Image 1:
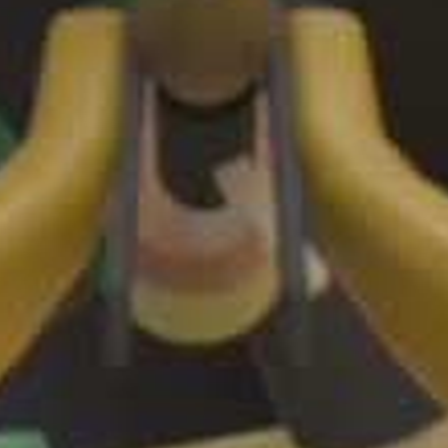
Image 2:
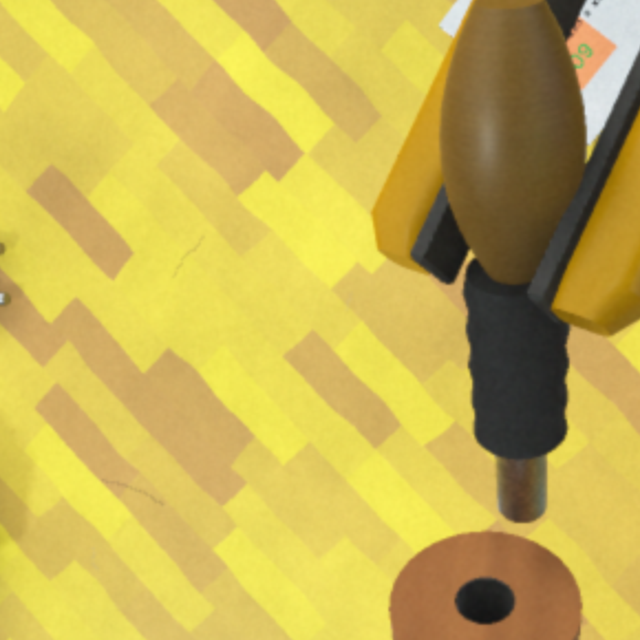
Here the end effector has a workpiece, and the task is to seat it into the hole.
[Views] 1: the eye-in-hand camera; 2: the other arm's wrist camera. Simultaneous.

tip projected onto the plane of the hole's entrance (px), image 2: (521,549)
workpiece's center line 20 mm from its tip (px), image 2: (516,278)
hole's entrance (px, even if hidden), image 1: (196,159)
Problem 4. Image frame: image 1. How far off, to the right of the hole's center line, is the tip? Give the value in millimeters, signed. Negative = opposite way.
0.7
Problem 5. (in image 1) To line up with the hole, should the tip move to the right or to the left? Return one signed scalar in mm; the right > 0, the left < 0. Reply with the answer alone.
-0.7
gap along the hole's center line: 4.8 mm
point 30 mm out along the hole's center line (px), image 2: (480,226)
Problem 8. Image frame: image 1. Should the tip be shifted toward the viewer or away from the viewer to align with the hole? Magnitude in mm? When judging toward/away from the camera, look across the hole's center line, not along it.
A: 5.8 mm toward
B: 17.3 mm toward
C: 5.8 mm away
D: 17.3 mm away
C
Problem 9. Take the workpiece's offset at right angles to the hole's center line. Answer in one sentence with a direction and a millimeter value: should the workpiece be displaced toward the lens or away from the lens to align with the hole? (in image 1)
It should be displaced 5.8 mm away from the lens.
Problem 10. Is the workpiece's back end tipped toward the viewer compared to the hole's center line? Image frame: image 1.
no
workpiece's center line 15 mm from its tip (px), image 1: (205,118)
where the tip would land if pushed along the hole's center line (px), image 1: (205,236)
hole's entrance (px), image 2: (485,600)
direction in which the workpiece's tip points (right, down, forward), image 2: [0.06, 0.77, 0.63]
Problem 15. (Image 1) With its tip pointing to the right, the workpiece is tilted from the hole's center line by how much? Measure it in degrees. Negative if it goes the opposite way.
0
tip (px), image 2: (522,505)
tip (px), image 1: (205,213)
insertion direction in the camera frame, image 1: [0.00, 0.43, 0.90]
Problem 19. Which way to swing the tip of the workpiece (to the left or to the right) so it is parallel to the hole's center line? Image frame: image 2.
left
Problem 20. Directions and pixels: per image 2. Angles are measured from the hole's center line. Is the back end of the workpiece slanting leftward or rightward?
It slants leftward.
